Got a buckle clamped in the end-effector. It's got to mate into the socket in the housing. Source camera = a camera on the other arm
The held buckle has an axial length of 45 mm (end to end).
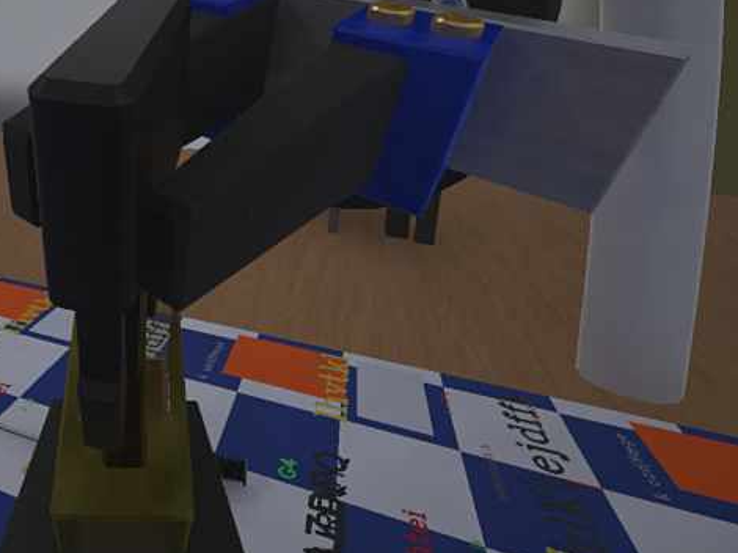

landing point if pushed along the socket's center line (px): (124, 378)
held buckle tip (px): (124, 365)
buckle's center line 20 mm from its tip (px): (126, 246)
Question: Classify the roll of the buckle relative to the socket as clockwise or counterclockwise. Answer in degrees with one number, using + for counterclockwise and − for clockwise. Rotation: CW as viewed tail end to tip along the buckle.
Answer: -13
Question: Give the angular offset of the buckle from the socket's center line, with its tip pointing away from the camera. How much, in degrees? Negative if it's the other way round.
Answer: -5
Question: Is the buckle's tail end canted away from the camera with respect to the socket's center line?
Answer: yes
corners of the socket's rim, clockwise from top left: (110, 288), (145, 289), (147, 468), (99, 467)
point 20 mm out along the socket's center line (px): (128, 264)
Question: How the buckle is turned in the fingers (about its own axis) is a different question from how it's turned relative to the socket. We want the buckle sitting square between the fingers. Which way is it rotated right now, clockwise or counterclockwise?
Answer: Right now it's rotated counterclockwise, by 25°.
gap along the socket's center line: 3.0 mm
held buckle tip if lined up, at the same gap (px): (126, 352)
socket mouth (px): (126, 365)
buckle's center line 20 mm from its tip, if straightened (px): (127, 258)
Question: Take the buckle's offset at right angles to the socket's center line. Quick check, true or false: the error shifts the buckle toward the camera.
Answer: True
